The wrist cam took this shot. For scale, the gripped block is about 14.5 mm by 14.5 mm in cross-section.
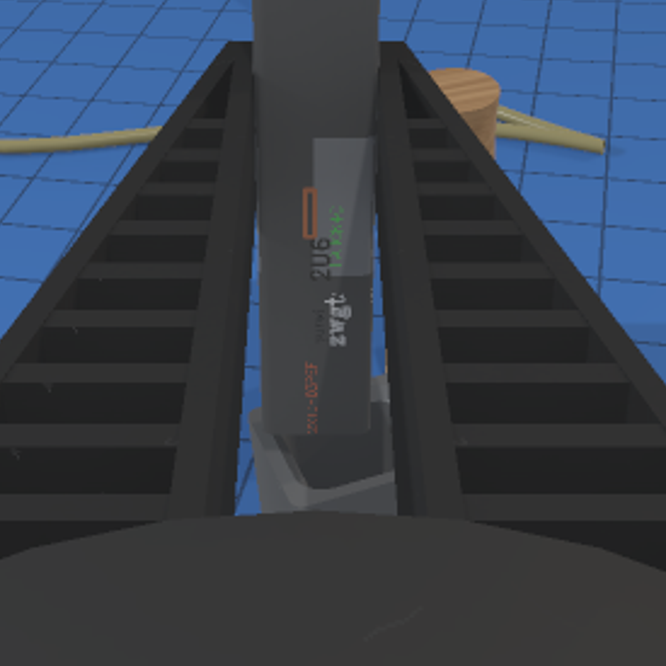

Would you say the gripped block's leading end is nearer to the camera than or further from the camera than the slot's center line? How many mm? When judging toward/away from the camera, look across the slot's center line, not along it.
Further, 1 mm
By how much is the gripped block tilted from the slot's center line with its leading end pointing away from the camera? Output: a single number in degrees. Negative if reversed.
6.2
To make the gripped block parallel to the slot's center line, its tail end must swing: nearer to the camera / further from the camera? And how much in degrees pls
Further, 6.2°
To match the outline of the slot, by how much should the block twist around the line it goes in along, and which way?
Anticlockwise, 18.0°.
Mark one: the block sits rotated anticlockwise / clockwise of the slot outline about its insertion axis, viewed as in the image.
clockwise
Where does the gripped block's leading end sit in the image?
[315, 400]
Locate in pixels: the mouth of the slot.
[352, 434]
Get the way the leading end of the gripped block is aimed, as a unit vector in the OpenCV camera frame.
[0.00, 0.90, 0.44]
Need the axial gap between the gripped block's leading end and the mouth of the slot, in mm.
5 mm
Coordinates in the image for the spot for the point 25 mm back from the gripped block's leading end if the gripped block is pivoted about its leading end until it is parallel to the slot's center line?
[296, 238]
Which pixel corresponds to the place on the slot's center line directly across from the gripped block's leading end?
[348, 400]
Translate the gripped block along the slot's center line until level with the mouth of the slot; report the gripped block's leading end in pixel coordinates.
[319, 434]
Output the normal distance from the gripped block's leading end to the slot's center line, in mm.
5 mm
